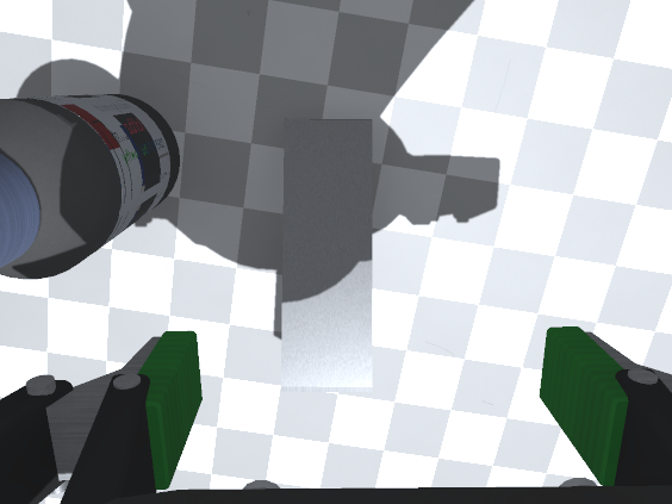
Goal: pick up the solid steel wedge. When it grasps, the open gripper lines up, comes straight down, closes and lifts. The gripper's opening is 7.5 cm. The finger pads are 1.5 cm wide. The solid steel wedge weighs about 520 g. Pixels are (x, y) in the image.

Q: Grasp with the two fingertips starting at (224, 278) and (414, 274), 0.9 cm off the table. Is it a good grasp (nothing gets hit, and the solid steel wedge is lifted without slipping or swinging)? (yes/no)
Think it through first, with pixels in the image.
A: Way in: clear.
The fingers overlap it by 2.1 cm from their tips.
Width at the pads: 3.2 cm
Once gripped, the pads press on it head-on.
Weight: about 520 g
Center of mass: (326, 280), 0.0 cm horizontally from the middle of where it's gripped
The pads can hold that.
Answer: yes
